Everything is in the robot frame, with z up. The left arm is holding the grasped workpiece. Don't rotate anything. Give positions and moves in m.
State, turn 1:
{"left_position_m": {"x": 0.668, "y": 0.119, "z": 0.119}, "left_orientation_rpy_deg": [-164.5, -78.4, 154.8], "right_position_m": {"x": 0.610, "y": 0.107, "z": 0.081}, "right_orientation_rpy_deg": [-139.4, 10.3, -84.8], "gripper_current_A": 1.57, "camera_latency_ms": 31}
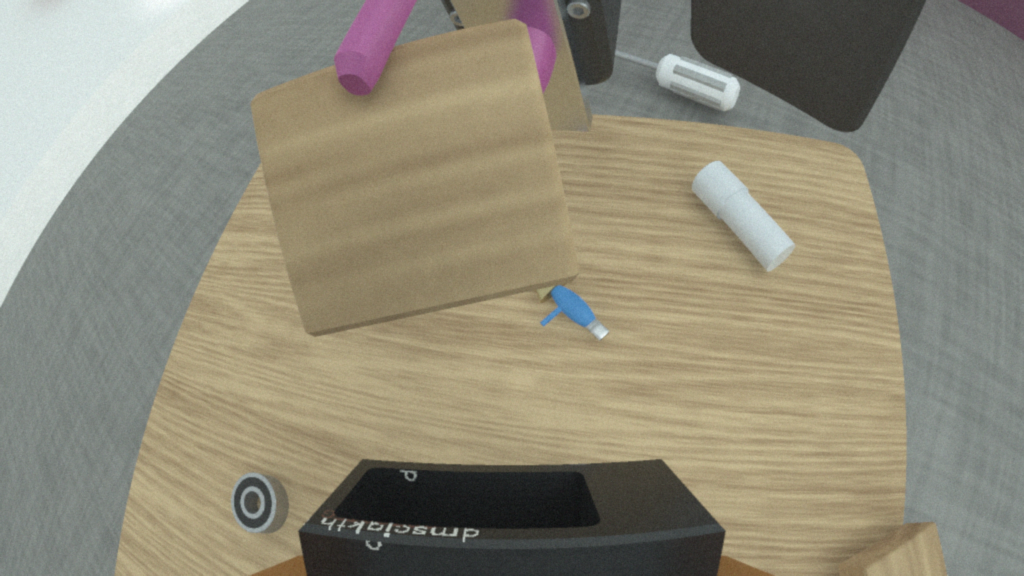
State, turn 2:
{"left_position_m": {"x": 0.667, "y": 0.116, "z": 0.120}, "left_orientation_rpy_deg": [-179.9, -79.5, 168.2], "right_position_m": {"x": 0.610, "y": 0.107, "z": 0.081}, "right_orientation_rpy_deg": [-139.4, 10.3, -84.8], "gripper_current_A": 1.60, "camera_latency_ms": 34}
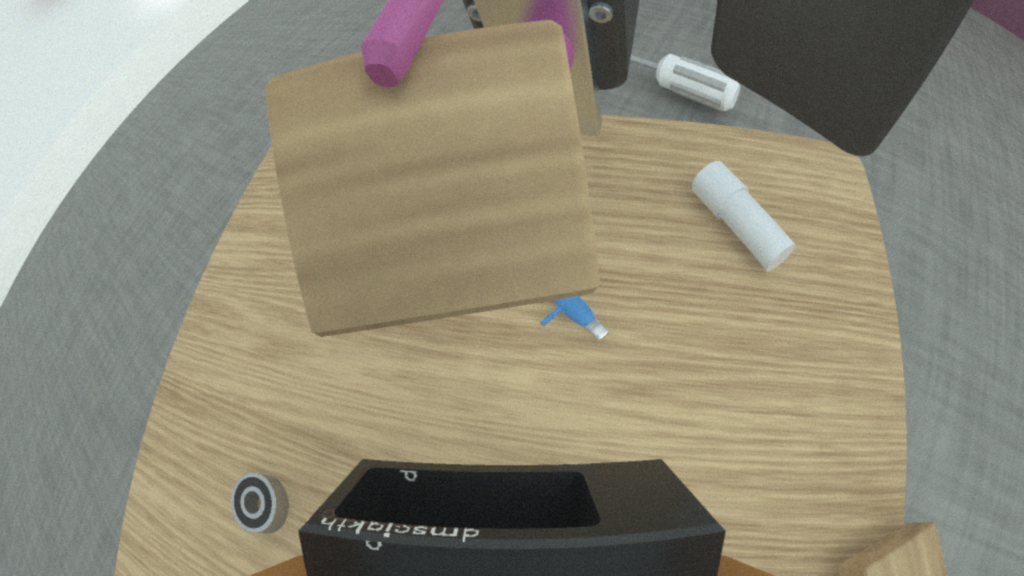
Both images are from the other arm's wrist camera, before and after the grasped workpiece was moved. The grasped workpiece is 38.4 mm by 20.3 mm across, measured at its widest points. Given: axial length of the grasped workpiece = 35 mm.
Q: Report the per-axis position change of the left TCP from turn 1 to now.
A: {"x": -0.001, "y": -0.003, "z": 0.001}
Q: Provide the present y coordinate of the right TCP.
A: 0.107
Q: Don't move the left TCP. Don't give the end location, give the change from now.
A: {"x": 0.000, "y": 0.000, "z": 0.000}
